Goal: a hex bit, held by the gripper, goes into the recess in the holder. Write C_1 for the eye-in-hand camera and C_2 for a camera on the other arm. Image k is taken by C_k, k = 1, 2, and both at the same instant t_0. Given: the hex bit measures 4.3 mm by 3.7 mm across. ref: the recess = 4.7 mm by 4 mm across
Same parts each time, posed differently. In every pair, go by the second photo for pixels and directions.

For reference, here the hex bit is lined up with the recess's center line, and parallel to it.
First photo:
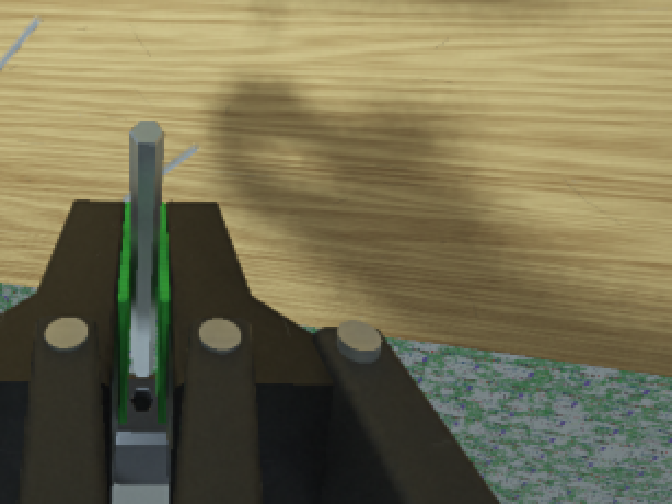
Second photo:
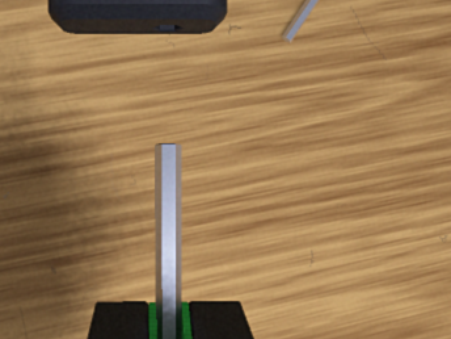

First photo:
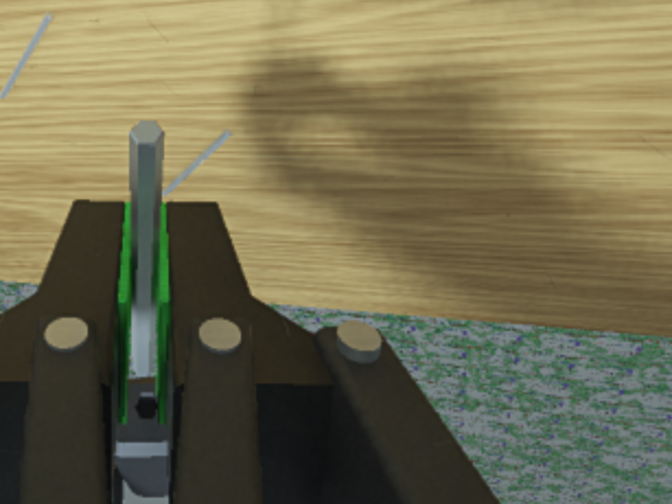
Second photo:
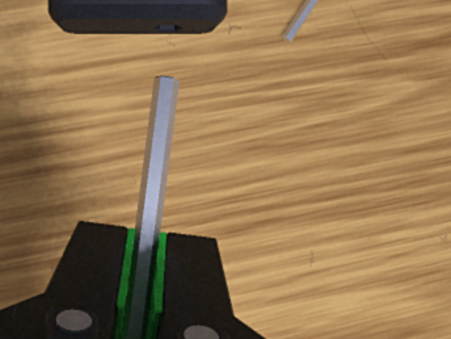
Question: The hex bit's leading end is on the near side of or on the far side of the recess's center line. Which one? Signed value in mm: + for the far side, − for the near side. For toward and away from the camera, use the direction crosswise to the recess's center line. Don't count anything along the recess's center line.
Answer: 4.8

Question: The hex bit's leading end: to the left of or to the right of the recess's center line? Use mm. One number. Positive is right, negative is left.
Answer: -0.1

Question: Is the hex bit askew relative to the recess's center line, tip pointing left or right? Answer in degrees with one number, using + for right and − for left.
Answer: 7.5
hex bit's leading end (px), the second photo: (167, 77)
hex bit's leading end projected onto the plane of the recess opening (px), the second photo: (167, 35)

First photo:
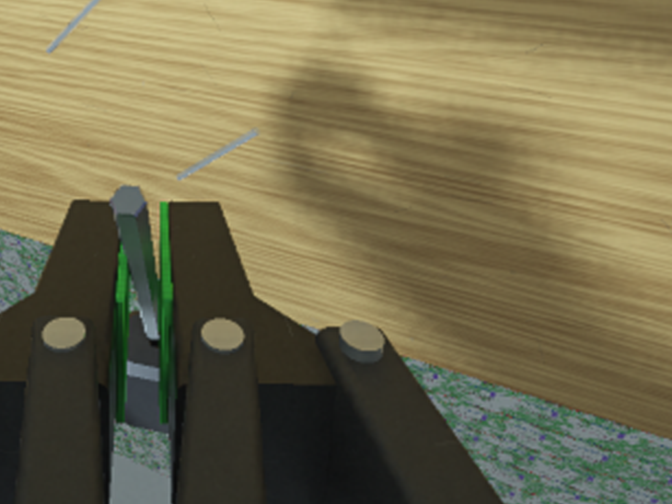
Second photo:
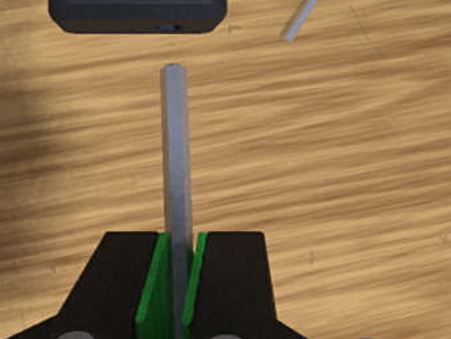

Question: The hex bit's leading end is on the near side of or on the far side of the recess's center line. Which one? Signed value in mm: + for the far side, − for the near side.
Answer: -1.1

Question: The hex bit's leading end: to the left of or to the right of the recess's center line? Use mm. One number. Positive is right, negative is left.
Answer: 0.8

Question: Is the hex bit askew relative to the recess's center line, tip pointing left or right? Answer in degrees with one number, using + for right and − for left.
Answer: -1.7
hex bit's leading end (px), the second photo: (173, 67)
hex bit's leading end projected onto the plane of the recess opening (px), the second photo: (173, 26)
